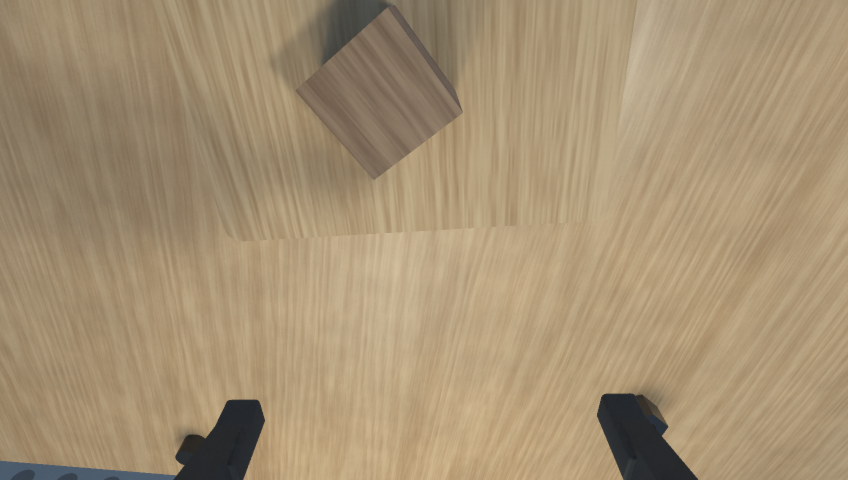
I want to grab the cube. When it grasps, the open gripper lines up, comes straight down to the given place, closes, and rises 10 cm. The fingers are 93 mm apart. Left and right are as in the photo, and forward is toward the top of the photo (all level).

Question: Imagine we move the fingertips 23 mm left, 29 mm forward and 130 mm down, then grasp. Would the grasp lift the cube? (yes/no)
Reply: no

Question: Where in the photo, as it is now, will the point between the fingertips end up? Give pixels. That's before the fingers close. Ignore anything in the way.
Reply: (382, 156)

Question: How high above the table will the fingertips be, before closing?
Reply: 44 mm

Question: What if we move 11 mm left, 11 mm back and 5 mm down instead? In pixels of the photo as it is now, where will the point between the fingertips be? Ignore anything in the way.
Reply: (393, 419)

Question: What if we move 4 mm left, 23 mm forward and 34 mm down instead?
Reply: (417, 271)

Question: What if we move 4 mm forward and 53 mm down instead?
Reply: (428, 286)

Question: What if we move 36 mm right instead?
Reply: (559, 407)

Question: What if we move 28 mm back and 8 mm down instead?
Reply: (428, 447)

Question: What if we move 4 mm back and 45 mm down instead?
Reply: (428, 314)
